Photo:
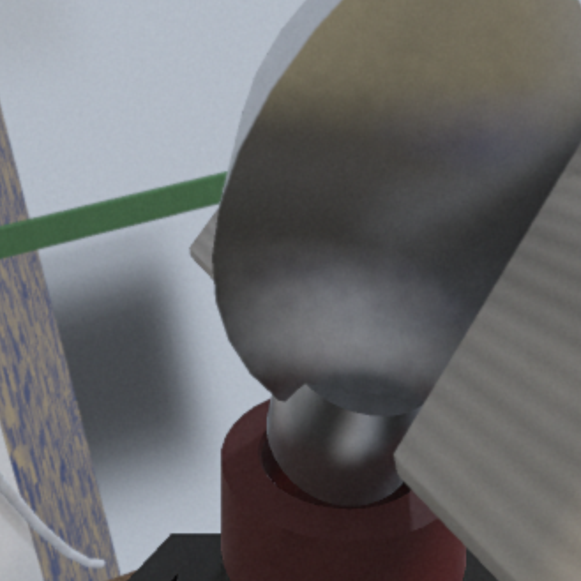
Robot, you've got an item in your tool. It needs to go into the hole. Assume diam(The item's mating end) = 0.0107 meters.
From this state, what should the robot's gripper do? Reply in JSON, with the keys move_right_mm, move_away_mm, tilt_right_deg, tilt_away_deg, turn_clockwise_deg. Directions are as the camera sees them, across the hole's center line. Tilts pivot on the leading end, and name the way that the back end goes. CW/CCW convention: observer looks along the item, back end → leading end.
{"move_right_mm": 0.3, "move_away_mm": 1.7, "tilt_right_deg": -11, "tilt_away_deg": 19, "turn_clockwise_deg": 0}
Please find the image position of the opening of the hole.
(342, 449)
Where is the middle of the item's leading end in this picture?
(338, 436)
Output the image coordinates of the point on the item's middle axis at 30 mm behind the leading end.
(442, 54)
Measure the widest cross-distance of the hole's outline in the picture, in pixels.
163 px
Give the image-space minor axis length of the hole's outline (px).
100 px
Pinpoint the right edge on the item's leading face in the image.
(407, 448)
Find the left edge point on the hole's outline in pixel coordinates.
(262, 445)
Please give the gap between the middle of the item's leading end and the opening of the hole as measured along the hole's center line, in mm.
2.1 mm
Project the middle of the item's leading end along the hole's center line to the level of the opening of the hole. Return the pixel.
(338, 463)
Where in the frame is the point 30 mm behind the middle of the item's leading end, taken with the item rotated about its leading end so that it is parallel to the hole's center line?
(340, 21)
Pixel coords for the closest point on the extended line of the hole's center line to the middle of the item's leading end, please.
(342, 422)
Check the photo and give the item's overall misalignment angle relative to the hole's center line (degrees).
22 degrees
